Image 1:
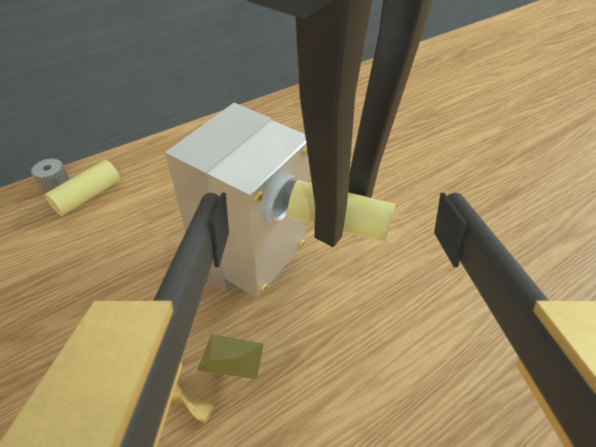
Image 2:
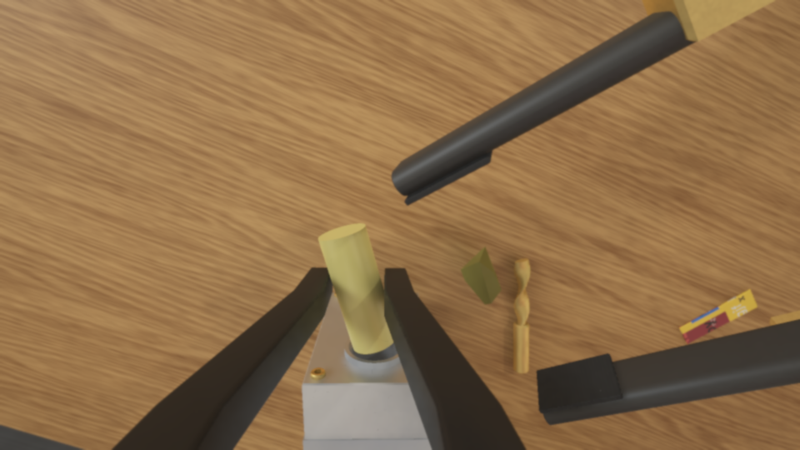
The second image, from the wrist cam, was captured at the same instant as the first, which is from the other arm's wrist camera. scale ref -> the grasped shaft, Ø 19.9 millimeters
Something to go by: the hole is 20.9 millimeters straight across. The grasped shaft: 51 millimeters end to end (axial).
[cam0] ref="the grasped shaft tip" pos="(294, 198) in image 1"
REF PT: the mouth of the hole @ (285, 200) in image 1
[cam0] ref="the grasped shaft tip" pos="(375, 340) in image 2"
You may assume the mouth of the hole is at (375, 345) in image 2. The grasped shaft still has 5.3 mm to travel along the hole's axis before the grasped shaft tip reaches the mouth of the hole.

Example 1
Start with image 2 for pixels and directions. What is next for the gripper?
Tilt the grasped shaft's tail end 15° right, pivoting on its tip. Move the grasped shaft 4.6 mm farther from the camera. Then push it straight in.
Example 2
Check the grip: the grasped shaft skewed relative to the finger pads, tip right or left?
Right
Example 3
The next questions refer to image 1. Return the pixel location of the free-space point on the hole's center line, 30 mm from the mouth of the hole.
(334, 224)
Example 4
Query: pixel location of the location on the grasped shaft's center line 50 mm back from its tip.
(388, 222)
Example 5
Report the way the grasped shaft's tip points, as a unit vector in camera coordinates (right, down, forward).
[-0.95, -0.25, 0.18]
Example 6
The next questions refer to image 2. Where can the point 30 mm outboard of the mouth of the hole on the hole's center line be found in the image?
(375, 283)
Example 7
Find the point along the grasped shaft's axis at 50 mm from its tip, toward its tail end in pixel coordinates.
(342, 233)
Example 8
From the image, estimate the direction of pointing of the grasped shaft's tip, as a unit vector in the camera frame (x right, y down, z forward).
[0.25, 0.94, 0.25]
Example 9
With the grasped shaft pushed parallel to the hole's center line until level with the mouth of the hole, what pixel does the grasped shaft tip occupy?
(374, 351)
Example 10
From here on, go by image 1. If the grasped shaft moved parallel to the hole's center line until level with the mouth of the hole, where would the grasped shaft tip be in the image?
(285, 194)
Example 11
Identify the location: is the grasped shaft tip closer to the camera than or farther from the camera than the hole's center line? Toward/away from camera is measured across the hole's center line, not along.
Closer
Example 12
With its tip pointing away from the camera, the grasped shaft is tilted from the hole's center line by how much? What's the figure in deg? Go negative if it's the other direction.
-10
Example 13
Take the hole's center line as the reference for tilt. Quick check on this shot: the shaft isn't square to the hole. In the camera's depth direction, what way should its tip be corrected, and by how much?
Away from the camera, 10°
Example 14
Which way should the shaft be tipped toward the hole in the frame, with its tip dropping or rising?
rising
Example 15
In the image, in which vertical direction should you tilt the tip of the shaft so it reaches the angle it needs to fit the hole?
Up
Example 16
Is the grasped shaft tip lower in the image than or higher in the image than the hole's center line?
Higher
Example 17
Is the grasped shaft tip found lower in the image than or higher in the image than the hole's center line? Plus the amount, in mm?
Higher, 3.0 mm
